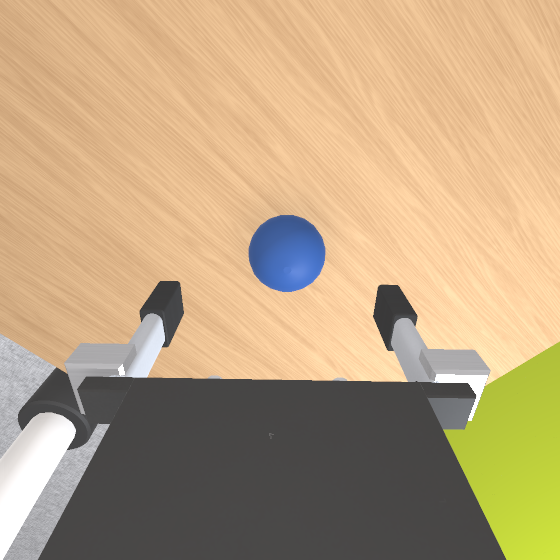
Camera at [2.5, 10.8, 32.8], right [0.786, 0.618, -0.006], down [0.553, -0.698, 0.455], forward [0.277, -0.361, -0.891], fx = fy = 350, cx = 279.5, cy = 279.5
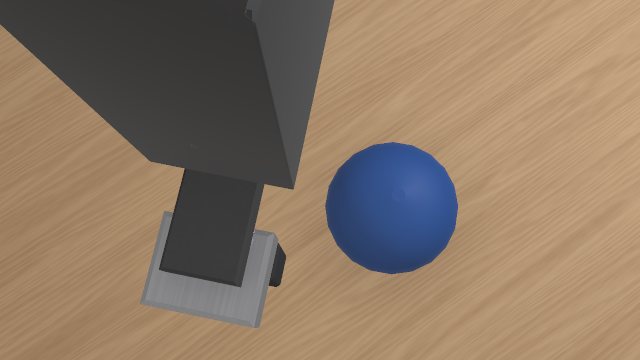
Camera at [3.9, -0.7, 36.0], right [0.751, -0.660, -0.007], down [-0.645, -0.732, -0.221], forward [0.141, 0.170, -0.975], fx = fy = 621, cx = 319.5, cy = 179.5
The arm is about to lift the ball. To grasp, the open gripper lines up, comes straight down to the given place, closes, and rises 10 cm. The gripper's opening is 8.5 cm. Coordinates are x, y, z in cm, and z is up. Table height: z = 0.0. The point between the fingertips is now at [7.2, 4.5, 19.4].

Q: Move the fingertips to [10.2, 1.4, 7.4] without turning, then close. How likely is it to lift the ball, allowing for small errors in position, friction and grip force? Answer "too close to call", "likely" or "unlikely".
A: unlikely

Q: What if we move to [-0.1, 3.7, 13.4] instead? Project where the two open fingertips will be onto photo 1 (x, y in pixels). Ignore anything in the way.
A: [87, 181] and [242, 184]

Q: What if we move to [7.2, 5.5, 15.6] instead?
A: [210, 249] and [371, 251]

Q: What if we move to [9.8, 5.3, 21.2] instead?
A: [234, 341] and [442, 345]

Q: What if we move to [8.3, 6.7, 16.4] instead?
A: [239, 250] and [408, 253]
